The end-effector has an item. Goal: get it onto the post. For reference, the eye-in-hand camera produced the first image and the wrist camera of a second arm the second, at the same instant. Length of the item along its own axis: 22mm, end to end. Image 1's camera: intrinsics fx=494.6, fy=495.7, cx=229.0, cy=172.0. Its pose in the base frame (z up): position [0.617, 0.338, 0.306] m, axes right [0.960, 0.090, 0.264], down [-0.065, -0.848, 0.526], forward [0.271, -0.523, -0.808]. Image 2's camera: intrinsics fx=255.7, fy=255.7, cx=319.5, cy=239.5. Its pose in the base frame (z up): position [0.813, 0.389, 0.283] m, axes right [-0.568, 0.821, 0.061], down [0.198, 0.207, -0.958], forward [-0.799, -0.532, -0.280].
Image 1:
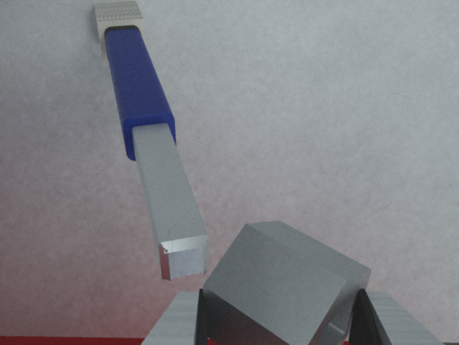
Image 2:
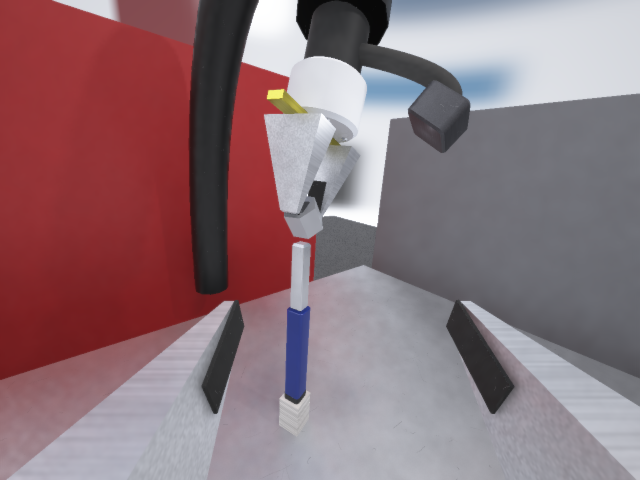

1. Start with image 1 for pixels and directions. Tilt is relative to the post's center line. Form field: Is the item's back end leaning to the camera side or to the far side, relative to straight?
The back end leans 12° to the far side.

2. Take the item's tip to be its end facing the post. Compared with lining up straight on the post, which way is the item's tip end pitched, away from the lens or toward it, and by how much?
Toward the lens, 12°

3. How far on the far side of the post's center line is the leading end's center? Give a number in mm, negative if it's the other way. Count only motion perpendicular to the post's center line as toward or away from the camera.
-9.0

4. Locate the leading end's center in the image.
x=241, y=274

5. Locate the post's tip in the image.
x=186, y=262

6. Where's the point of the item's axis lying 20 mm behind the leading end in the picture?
x=323, y=325

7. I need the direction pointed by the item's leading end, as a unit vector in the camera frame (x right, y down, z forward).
[-0.77, -0.39, 0.51]

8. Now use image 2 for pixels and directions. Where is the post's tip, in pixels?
x=301, y=243

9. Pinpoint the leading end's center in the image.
x=308, y=227

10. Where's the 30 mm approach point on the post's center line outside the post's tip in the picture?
x=303, y=210

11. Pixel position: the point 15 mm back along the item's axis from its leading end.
x=302, y=213

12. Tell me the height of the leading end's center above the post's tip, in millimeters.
18.4 mm

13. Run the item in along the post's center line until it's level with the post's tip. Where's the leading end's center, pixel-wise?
x=307, y=248

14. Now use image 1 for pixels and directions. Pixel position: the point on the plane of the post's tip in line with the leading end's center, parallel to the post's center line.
x=220, y=221
